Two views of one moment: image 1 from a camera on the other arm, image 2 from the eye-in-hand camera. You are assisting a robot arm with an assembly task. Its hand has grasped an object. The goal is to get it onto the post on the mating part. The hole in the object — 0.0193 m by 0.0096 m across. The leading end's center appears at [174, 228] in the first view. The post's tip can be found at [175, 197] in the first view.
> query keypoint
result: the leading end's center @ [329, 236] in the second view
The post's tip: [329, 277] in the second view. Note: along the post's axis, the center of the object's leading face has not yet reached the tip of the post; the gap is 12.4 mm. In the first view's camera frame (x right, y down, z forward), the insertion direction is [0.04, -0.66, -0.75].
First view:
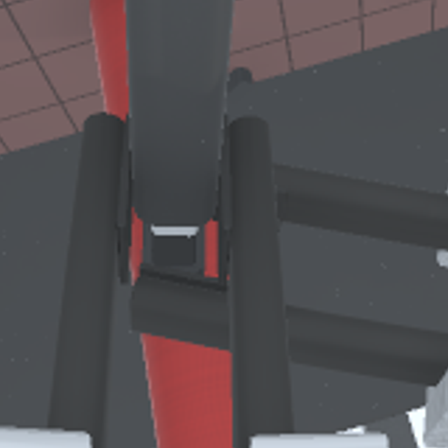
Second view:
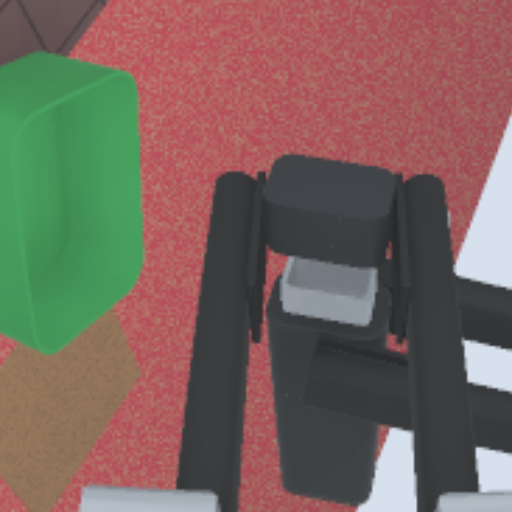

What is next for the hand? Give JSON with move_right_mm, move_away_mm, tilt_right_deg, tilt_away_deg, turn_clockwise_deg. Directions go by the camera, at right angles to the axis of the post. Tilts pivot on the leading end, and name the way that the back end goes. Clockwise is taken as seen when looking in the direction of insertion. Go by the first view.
{"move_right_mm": 0.0, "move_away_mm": 0.0, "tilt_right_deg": 0, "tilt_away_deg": 0, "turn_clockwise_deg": 0}

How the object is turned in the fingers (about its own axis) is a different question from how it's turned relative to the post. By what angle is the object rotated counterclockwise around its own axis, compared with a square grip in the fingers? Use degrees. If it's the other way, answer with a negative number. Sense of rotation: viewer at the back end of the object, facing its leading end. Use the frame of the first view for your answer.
-12
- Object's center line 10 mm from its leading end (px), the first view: [173, 251]
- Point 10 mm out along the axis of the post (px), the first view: [174, 222]
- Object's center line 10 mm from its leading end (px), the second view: [329, 200]
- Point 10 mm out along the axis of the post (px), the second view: [329, 244]
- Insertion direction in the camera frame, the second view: [-0.04, 0.74, 0.67]
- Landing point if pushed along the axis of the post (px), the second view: [329, 277]
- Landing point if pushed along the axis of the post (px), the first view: [175, 197]
